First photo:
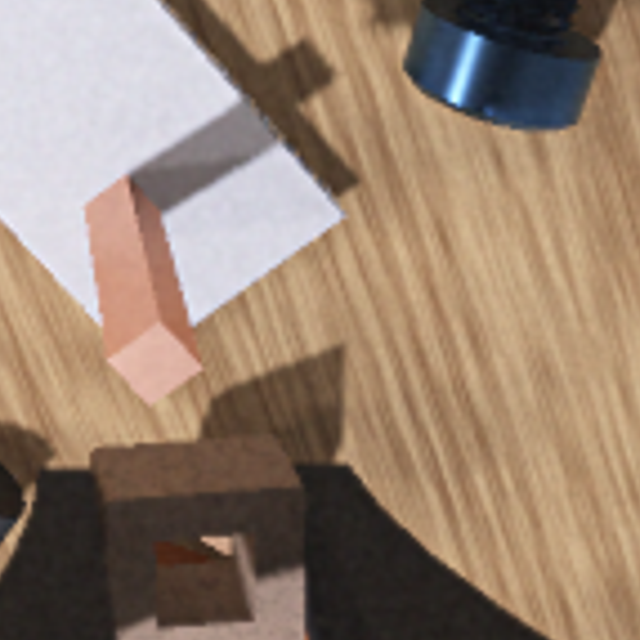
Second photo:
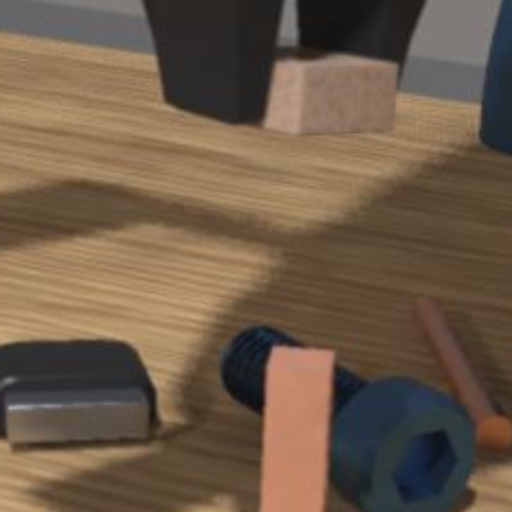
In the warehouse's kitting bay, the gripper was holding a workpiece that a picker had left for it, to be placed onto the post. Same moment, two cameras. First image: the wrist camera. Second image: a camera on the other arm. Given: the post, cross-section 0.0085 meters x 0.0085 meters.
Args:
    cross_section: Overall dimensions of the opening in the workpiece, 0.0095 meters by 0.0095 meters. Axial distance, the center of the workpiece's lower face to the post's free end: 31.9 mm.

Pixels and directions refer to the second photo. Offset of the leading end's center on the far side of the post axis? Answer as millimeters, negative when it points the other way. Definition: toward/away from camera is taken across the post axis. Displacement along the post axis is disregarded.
+1.2
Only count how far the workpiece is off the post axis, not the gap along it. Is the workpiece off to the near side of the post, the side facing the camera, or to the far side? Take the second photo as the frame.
far
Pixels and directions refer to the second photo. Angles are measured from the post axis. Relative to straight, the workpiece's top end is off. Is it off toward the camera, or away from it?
away
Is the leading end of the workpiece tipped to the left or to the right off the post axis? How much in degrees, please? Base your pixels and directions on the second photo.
left, 2 degrees
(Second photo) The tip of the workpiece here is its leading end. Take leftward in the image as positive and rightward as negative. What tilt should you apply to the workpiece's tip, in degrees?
-2°
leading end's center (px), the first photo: (184, 523)
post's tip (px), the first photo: (155, 364)
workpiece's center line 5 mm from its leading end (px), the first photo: (196, 556)
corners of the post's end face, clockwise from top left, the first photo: (106, 360), (160, 321), (203, 368), (149, 406)
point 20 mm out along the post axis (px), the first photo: (177, 469)
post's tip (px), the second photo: (301, 359)
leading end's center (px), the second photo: (292, 122)
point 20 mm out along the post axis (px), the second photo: (309, 216)
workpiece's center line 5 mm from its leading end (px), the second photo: (295, 83)
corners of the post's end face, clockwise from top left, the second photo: (273, 346), (335, 351), (330, 372), (267, 367)
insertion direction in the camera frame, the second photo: [-0.07, 0.90, 0.43]
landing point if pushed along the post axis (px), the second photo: (281, 354)
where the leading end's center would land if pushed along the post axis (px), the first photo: (147, 344)
